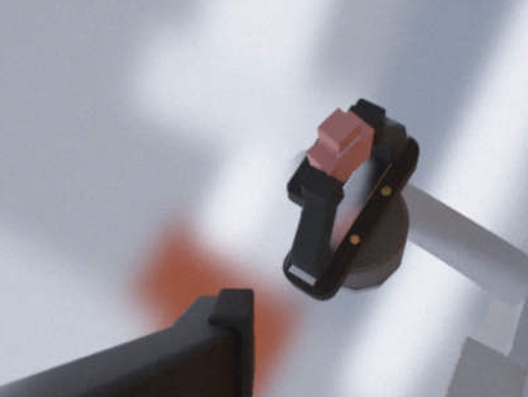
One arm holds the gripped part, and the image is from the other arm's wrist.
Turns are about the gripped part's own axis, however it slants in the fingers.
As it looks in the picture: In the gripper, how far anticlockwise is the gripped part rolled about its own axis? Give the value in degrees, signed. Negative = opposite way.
-13
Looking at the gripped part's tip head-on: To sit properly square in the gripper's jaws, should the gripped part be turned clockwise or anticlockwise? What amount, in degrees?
Anticlockwise, 13 degrees
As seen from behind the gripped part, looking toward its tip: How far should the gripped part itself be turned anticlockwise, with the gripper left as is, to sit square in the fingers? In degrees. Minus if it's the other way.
-13
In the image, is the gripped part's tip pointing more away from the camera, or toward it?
Toward
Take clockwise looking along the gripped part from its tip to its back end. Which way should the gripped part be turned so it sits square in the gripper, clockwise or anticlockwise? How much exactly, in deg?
Anticlockwise, 13 degrees
